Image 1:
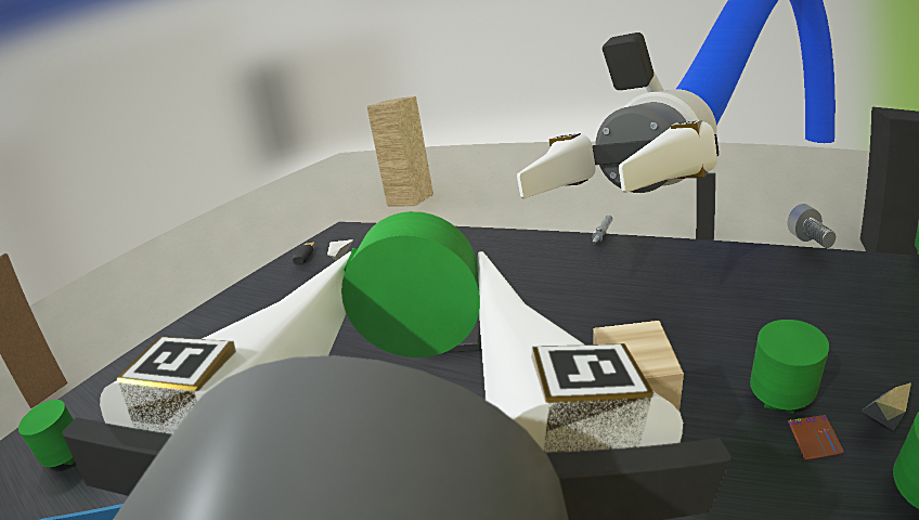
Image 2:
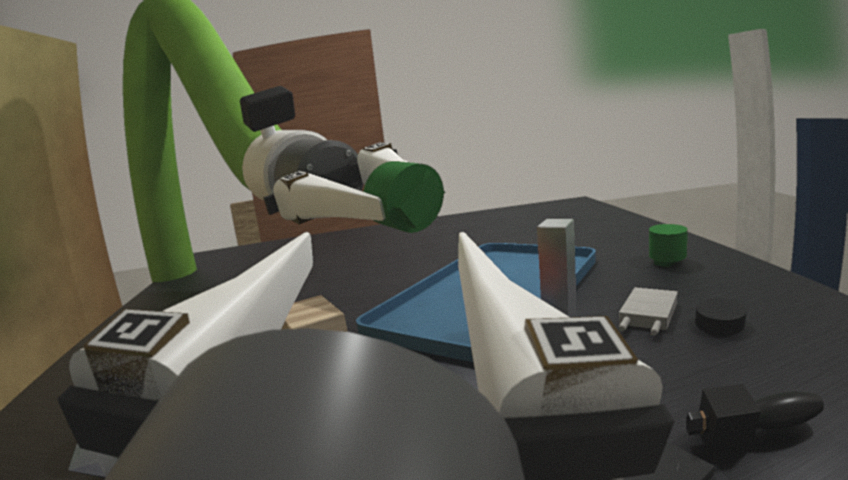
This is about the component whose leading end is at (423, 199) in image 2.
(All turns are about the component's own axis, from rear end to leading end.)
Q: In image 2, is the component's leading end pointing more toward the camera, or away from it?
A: Toward
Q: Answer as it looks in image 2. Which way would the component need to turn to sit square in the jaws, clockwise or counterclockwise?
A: Clockwise
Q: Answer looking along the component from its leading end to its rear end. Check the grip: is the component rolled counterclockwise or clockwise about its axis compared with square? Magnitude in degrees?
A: 26° counterclockwise
